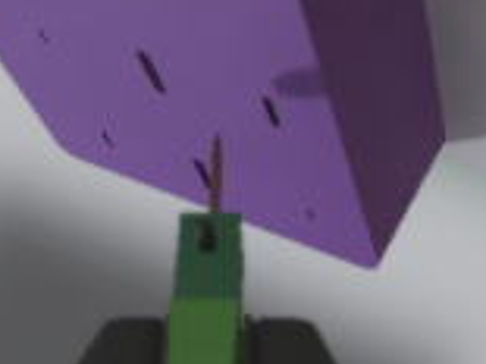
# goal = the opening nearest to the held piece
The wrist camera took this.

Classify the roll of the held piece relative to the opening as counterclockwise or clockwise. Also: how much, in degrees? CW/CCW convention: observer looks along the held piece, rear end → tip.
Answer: Hard to tell from this view: somewhere between 24 degrees clockwise and 7 degrees counterclockwise. I'd look again from closer, or from another side.
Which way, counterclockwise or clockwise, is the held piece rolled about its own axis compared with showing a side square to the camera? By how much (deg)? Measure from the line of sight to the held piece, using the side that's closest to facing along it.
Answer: Hard to tell from this view: probably between 15 degrees clockwise and 16 degrees counterclockwise. I'd look again from closer, or from another side.
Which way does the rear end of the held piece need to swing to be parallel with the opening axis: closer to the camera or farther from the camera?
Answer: farther
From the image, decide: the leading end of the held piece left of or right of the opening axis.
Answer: left
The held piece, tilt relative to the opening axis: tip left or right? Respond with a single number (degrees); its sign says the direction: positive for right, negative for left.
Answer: -22
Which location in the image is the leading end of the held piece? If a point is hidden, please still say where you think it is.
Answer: (219, 142)
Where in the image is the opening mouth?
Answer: (271, 112)
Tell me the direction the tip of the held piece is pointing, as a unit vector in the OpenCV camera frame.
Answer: [0.00, -0.80, 0.61]
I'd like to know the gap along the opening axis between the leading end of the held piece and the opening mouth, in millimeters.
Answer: 7.6
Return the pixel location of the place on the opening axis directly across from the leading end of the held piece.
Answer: (243, 157)
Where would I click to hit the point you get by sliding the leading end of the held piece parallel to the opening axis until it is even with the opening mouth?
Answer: (247, 97)
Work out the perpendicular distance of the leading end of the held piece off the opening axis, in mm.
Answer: 3.6
